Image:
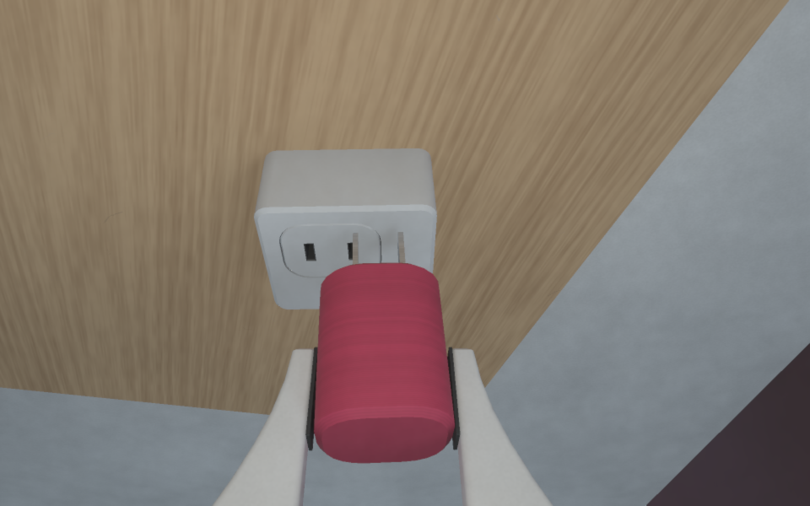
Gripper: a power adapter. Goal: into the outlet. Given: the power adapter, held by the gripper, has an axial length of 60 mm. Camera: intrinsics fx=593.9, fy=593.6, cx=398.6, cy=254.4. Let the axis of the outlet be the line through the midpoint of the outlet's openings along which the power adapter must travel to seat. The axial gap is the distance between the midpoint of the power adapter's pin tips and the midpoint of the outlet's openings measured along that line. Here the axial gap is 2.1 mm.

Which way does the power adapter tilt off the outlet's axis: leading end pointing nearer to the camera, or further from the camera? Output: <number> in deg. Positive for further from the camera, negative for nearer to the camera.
-2
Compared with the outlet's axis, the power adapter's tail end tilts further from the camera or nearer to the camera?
Further
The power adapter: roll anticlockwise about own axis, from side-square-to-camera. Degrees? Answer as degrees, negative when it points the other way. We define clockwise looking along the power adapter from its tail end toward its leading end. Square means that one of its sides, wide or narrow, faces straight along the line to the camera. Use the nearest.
-1
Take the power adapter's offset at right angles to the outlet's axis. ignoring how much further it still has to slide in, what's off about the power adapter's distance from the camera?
it's too close
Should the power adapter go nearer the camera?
No
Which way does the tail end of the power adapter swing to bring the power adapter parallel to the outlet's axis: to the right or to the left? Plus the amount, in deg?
Left, 1°
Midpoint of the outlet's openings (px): [331, 252]
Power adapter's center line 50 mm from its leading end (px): [383, 400]
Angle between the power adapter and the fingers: 4°
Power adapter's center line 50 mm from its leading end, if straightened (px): [379, 397]
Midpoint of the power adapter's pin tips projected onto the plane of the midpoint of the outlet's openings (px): [377, 233]
